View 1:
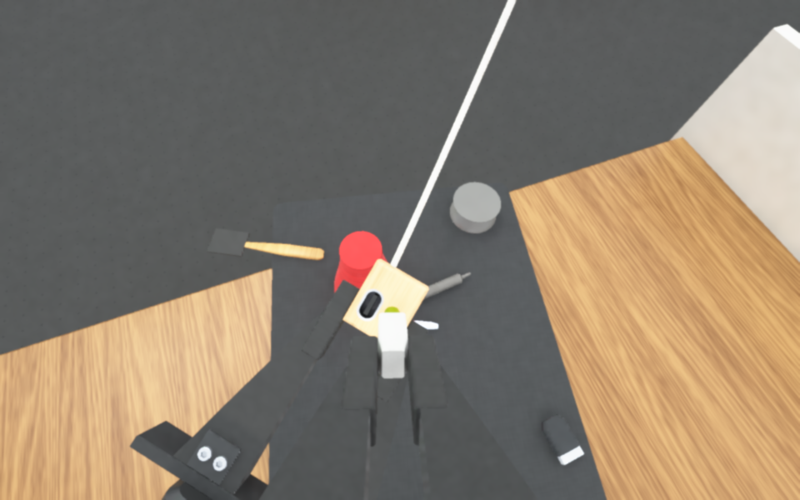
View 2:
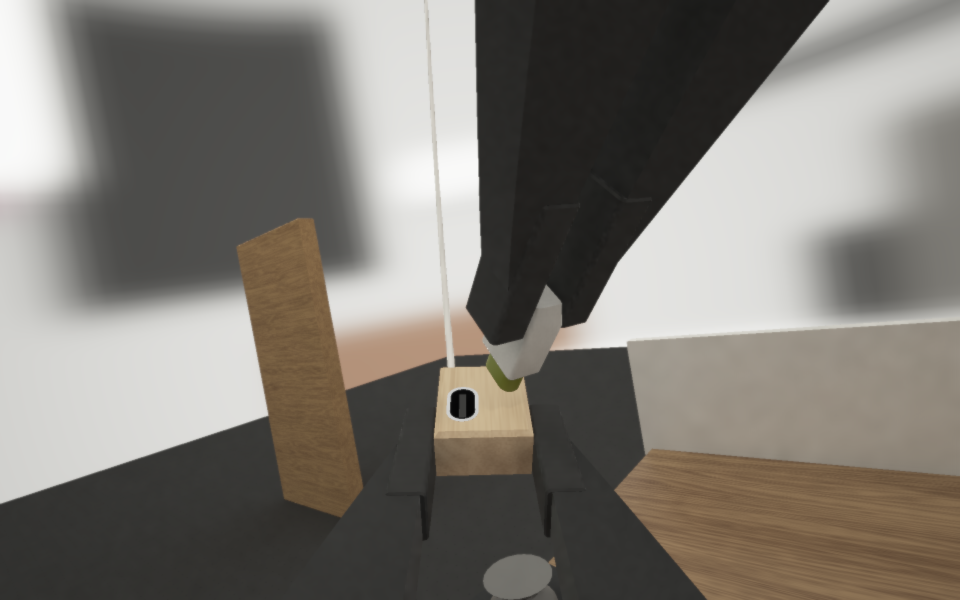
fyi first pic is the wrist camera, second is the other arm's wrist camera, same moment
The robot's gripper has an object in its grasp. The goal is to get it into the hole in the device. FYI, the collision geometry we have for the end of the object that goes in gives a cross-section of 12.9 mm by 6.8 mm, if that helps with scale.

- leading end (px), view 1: [391, 319]
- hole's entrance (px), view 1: [370, 305]
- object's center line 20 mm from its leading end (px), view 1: [392, 344]
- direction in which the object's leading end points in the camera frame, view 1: [-0.03, -0.32, 0.95]
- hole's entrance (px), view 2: [462, 403]
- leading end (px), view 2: [502, 375]
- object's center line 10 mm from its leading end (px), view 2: [511, 352]
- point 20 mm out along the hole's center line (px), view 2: [460, 347]
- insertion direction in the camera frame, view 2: [0.01, 0.89, 0.46]
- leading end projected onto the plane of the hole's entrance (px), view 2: [501, 399]
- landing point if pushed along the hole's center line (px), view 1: [393, 315]

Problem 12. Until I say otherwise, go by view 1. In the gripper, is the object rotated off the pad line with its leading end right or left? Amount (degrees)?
0°

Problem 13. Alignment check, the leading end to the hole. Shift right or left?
left

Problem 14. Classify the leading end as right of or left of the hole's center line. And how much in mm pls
right, 11 mm

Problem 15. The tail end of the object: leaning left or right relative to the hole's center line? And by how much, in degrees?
right, 5°

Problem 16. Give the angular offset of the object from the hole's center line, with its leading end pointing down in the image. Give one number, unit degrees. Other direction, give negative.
-19

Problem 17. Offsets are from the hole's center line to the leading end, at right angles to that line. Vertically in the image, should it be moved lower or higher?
Higher

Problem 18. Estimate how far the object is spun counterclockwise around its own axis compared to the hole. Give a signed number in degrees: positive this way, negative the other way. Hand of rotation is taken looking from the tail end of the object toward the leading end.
30

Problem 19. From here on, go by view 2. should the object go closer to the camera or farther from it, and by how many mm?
closer to the camera, 1 mm

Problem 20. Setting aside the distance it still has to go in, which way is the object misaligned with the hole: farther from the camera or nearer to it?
Farther
